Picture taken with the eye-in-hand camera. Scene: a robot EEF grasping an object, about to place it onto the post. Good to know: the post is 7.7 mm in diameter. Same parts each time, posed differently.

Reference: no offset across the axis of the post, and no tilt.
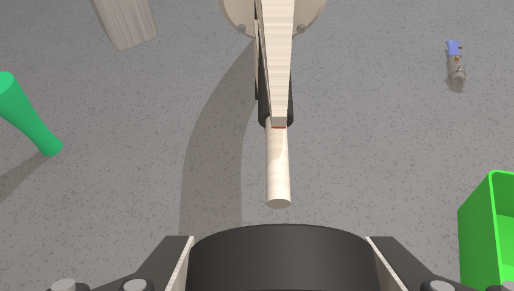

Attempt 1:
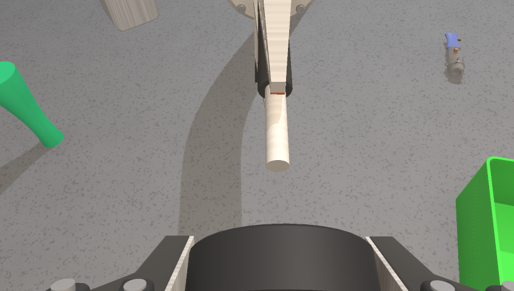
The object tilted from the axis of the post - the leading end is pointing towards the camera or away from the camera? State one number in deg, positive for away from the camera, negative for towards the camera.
0
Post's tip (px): [277, 166]

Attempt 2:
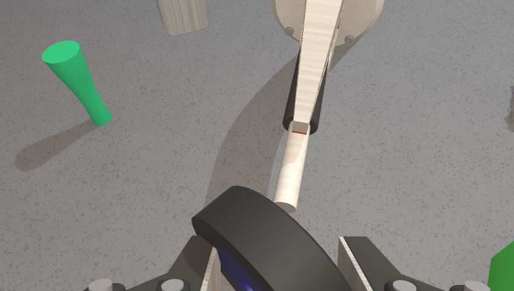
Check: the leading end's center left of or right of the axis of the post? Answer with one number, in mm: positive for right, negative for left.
3.6
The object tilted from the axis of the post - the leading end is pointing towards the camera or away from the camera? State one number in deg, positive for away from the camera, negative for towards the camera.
1
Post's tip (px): [283, 207]

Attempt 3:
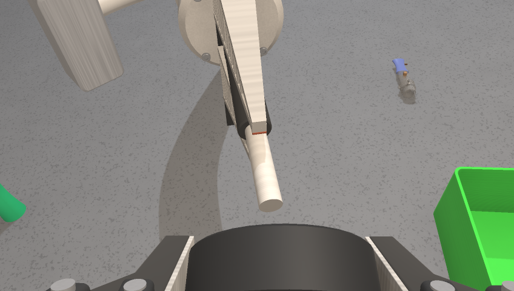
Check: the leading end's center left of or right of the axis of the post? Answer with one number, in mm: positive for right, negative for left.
-0.3
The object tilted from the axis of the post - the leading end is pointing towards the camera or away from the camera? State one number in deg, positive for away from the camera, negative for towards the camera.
-6
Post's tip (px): [270, 205]

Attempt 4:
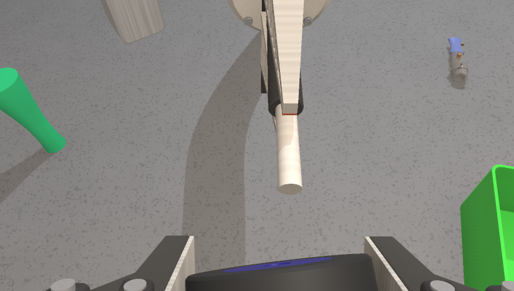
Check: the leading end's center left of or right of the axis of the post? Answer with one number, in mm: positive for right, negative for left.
-4.7
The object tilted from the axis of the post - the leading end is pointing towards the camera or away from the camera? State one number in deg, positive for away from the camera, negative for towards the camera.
-17
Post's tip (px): [290, 189]

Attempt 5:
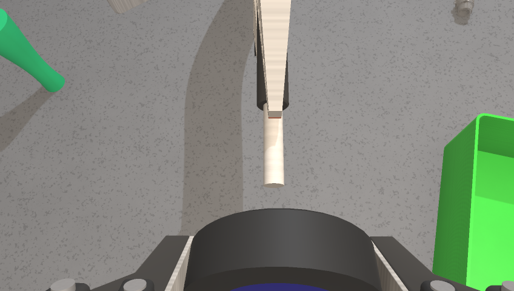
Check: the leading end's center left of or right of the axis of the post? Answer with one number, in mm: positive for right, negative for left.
2.0
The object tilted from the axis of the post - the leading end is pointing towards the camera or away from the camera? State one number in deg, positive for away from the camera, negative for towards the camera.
21
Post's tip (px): [273, 185]

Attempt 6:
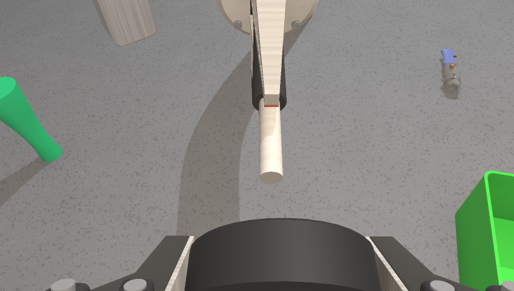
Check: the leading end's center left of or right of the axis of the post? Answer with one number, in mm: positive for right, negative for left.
2.2
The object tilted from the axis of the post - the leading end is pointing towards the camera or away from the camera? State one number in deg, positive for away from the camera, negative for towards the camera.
0
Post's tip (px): [271, 178]

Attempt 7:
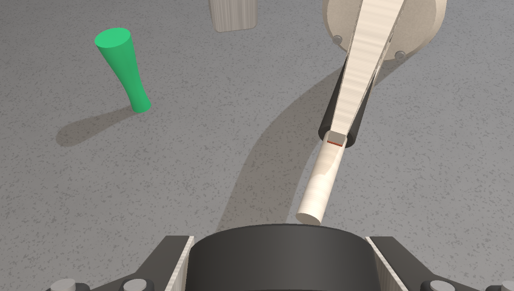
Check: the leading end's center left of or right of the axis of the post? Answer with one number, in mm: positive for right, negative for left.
-4.0
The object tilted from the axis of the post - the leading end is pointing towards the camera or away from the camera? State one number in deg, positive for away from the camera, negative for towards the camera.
-1
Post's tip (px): [307, 220]
